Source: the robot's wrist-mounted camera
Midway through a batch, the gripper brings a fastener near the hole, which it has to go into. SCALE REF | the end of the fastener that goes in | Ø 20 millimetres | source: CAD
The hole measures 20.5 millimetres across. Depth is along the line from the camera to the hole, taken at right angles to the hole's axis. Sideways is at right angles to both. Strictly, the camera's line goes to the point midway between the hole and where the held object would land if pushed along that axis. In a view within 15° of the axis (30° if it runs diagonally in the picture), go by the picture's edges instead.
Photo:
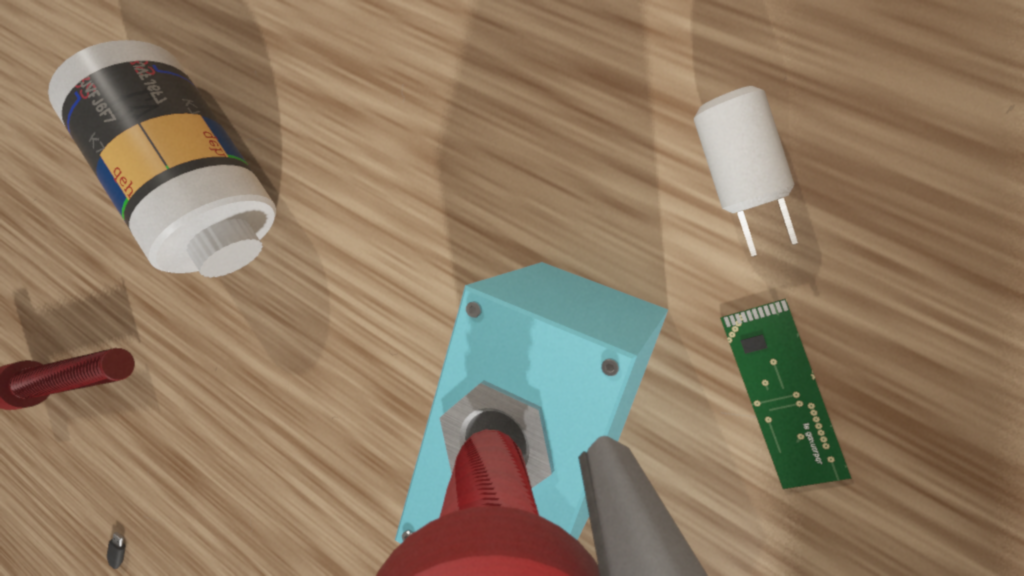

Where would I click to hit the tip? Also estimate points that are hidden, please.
(489, 463)
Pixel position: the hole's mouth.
(493, 445)
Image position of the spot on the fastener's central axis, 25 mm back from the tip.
(489, 485)
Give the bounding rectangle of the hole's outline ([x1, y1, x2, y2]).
[463, 412, 524, 477]
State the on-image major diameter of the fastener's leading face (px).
64
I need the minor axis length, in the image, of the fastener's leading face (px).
61
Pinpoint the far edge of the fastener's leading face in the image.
(468, 487)
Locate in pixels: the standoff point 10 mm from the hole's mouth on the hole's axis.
(479, 459)
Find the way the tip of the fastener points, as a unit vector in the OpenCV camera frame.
[-0.04, 0.11, 0.99]
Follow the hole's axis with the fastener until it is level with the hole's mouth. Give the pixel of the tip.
(497, 455)
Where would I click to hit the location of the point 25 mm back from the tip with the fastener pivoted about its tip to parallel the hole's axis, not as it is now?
(448, 506)
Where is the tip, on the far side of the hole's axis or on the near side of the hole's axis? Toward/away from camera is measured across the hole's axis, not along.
far side
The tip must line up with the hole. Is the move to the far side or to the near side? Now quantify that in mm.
1 mm to the near side
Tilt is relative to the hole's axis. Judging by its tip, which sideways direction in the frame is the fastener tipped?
Left
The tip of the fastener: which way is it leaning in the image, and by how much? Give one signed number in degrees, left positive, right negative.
8°
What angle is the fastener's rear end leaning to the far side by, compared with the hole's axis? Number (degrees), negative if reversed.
-27
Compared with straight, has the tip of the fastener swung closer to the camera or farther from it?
farther
